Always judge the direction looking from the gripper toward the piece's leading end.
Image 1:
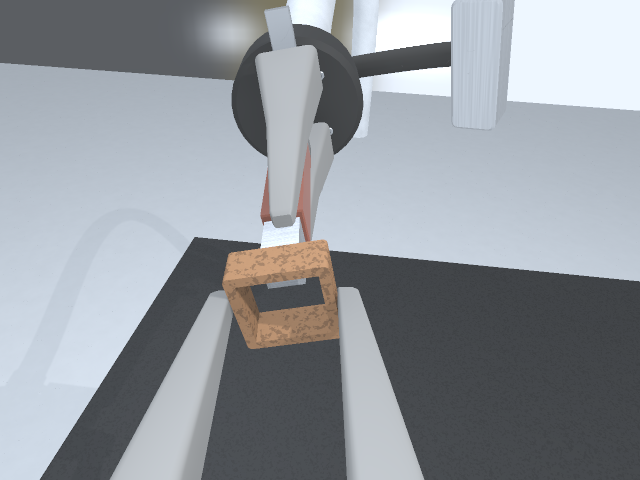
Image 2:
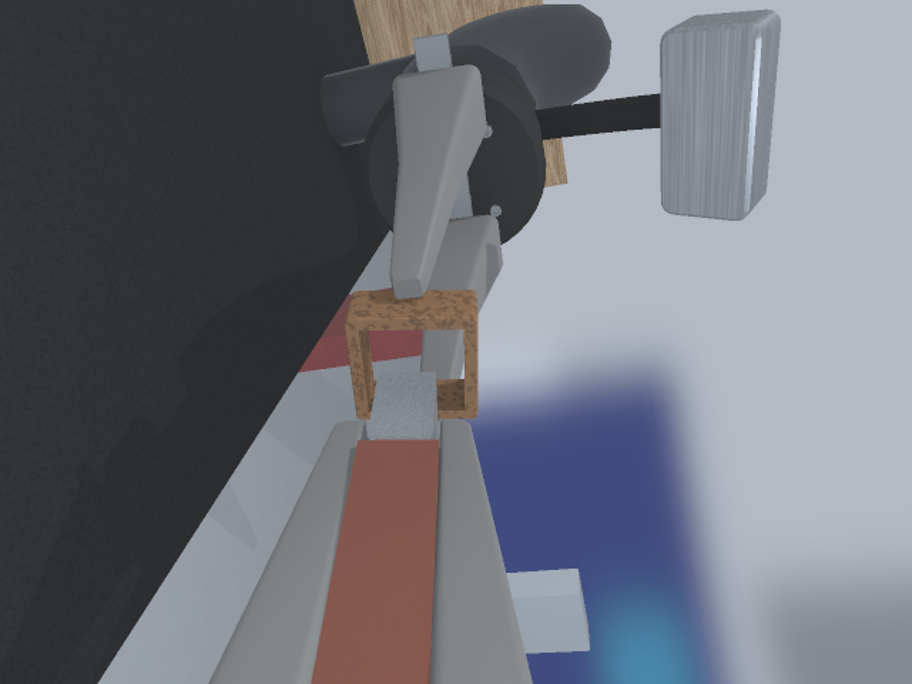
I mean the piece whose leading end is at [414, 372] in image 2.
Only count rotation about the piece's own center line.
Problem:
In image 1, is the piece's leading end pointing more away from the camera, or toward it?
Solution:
Away
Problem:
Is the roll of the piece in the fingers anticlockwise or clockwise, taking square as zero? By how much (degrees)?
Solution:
Anticlockwise, 8 degrees
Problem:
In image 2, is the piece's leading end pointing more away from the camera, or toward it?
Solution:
Toward
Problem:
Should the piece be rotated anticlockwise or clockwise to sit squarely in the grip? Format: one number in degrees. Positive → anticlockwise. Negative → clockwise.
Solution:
-8
